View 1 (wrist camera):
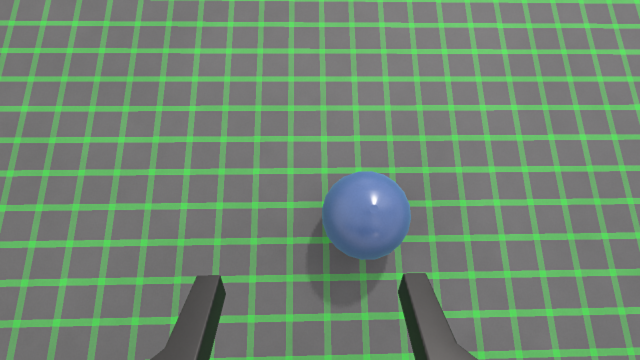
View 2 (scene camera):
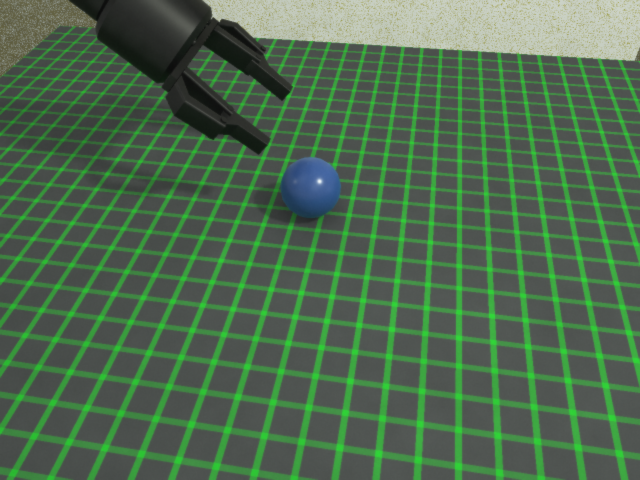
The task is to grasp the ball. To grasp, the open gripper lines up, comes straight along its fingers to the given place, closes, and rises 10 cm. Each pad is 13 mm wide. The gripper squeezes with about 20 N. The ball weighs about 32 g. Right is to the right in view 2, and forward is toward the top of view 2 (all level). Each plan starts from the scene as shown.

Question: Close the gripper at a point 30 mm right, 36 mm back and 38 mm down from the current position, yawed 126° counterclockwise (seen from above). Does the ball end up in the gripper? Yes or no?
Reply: Yes

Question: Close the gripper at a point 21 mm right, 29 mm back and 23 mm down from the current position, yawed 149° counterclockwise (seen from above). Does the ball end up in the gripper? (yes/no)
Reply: no

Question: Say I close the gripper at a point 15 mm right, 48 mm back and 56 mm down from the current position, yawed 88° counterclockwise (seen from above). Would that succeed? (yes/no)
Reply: no

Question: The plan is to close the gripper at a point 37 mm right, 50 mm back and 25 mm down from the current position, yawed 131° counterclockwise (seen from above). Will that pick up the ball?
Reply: No

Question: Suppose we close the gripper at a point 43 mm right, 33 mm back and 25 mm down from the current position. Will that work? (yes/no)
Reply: no

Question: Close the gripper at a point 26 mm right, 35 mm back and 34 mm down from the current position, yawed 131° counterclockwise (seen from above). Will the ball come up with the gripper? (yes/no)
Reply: yes

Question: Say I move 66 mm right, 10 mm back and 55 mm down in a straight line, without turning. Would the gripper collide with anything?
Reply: Yes.

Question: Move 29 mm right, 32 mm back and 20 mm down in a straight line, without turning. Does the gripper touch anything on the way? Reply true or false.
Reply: false

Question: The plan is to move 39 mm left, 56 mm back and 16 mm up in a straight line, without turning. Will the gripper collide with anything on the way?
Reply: No

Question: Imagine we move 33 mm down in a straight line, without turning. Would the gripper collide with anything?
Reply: No.
